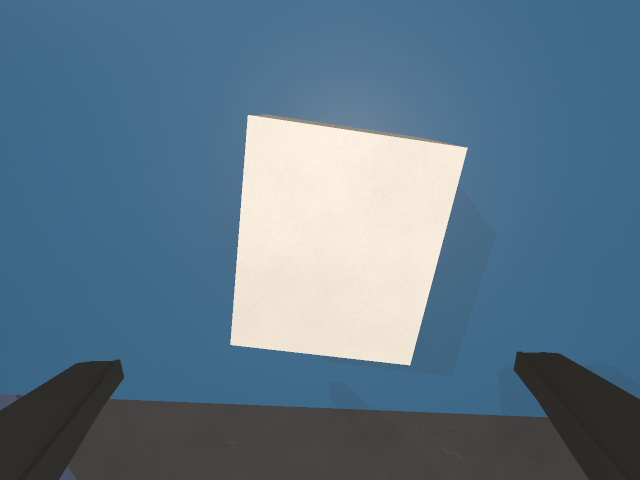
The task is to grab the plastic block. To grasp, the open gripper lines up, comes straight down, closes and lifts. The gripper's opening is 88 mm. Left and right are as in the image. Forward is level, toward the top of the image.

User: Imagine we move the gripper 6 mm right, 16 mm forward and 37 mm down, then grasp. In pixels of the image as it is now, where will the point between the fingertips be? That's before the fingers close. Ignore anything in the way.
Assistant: (339, 243)

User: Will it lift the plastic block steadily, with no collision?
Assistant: Yes.

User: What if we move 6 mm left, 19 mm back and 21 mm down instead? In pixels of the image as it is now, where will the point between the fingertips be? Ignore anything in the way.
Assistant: (299, 371)

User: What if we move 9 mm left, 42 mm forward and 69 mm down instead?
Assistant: (292, 146)

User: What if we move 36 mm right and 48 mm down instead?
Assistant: (420, 275)

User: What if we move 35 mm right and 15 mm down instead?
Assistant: (451, 326)

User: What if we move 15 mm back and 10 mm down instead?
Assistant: (319, 386)
